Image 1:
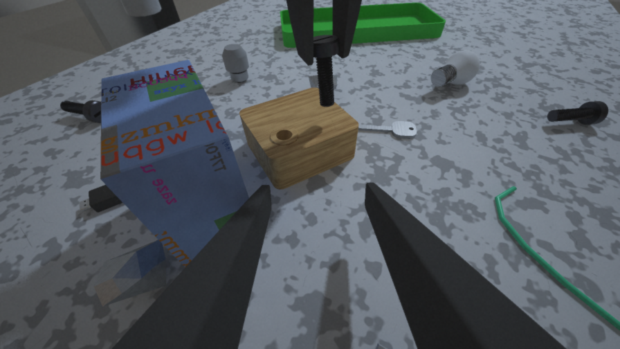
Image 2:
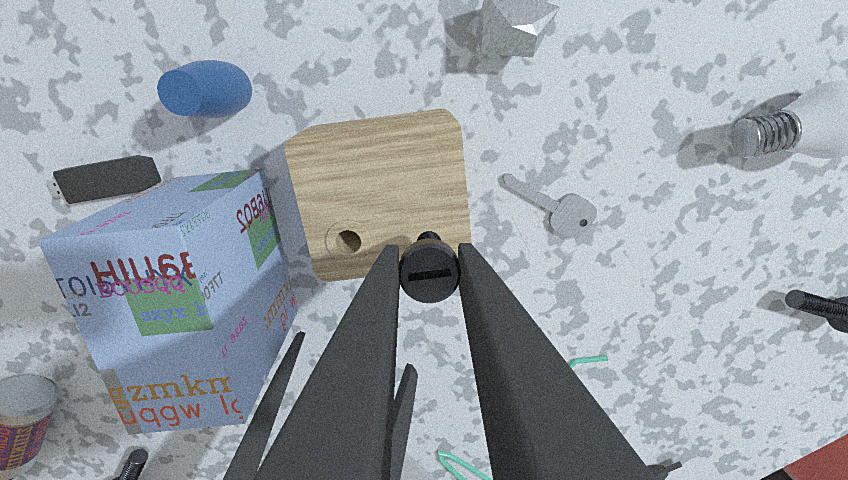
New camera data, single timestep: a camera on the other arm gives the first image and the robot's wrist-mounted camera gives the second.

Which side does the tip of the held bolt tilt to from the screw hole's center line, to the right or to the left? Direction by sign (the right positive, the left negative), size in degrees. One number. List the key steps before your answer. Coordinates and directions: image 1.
Tip at (327, 103)
30 mm back along its center line: (323, 56)
If it were straight, that would be at (328, 58)
The difference has a component of 3.9 px to the left
At about 1.7 px/mm, that's 3.9 / 1.7 = 2.3 mm
Its rear end leans asin(2.3 / 30) = 4° that way, so its tip points to the right
=> 4
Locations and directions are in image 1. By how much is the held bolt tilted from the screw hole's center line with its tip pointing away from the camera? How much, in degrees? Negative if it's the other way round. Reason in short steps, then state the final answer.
If it were straight, the held bolt would be seen about 58° from end-on
It's seen about 65° from end-on
Its rear end leans 65 - 58 = 7° further from the camera, so its tip points nearer to the camera
=> -7
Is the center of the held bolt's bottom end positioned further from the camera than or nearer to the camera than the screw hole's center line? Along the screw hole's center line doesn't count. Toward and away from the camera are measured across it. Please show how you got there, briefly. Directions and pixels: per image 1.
Image 1: tip at (327, 103), screw hole at (284, 134)
Image 2: tip at (428, 242), screw hole at (348, 242)
Let g be the gap along the axis, d the offset away from image 1's camera, and s the offset to the right in image 1
s ≈ 29.6 mm
In image 1 it looks 17.0 mm out along the axis: 0.79 g + 0.61 d - 0.07 s = 17.0
In image 2 it looks -10.3 mm out along the axis: 0.4 g - 0.91 d - 0.04 s = -10.3
Solving: g = 12.2 mm, d = 15.4 mm
=> Further
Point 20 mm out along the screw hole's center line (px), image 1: (280, 108)
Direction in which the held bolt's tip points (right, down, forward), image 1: [0.10, 0.74, 0.67]
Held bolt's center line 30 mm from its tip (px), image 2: (429, 265)
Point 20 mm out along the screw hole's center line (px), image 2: (340, 262)
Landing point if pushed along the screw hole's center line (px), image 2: (427, 231)
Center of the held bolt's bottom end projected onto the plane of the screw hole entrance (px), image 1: (326, 119)
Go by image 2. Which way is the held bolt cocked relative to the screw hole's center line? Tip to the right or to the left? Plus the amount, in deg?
Right, 3 deg
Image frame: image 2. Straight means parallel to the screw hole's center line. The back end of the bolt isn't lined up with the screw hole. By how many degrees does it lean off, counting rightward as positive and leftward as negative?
-3°
